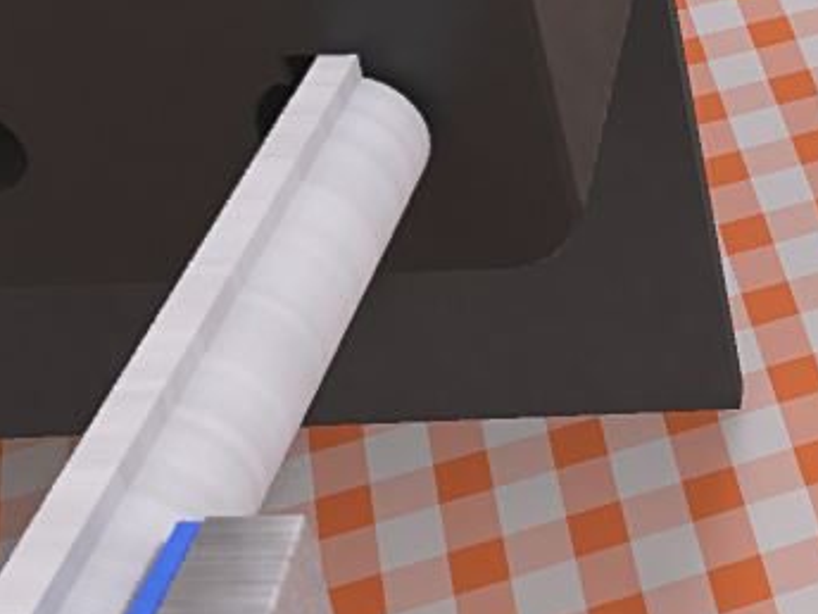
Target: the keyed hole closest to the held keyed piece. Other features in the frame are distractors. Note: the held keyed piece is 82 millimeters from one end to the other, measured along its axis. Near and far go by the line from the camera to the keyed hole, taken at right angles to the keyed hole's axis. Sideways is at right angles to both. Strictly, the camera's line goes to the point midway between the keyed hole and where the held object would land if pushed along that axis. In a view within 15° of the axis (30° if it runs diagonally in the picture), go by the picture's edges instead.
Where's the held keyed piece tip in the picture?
(358, 132)

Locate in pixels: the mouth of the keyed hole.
(339, 137)

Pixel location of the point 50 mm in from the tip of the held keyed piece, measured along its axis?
(158, 498)

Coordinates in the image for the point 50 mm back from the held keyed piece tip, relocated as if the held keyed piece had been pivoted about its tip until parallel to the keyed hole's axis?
(200, 562)

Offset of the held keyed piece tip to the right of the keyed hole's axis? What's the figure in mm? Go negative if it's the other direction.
1.5

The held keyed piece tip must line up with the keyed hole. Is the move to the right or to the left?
left

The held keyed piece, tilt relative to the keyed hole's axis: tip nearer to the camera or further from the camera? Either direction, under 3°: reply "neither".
further

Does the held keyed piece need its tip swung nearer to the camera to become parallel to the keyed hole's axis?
yes

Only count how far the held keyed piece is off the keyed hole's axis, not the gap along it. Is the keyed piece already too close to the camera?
Yes

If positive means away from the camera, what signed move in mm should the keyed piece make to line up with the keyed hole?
+2.9 mm

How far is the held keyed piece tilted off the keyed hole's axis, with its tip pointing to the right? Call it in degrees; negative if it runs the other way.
5.1

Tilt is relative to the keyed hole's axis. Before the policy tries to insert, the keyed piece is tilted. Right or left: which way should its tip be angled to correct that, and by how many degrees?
Left, 5.1 degrees

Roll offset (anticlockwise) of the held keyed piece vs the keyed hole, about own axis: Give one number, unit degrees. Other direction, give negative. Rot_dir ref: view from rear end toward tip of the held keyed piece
-0.2
